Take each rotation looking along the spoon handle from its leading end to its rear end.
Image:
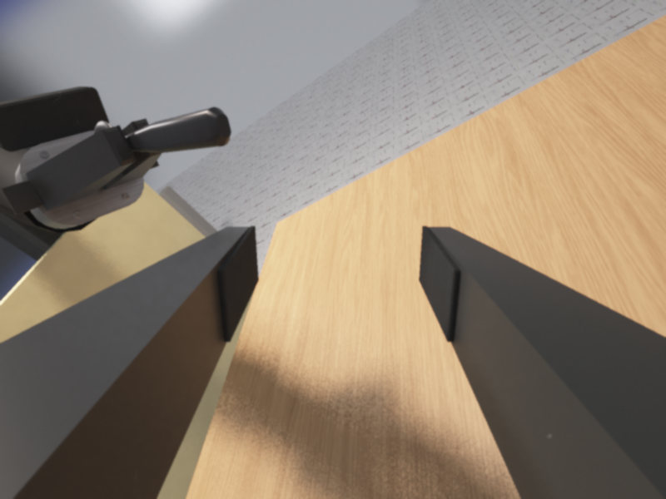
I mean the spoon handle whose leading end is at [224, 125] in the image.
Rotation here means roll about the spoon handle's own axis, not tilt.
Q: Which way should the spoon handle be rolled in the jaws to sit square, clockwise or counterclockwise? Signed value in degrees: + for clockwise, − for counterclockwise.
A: -6
